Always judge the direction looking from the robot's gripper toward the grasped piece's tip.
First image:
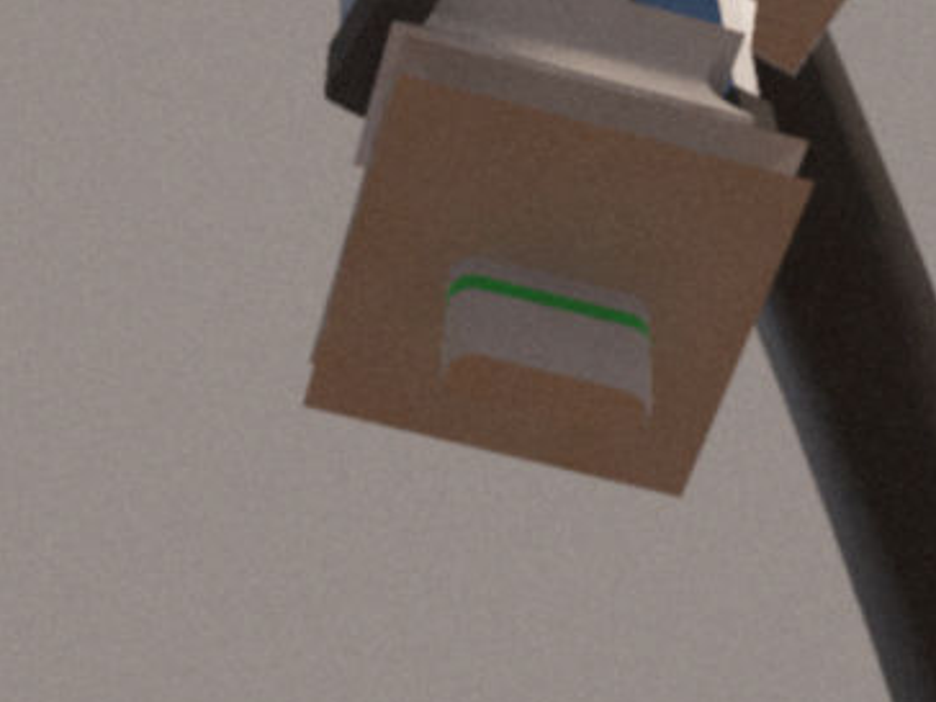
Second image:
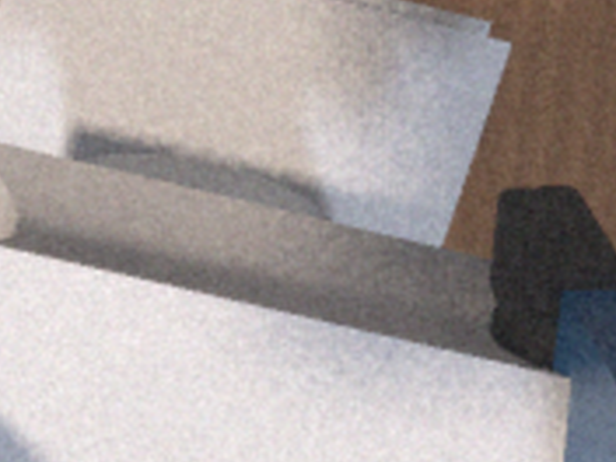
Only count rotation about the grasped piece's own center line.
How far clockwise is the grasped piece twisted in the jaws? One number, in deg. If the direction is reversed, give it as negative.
15
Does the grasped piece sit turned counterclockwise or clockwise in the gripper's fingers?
Clockwise
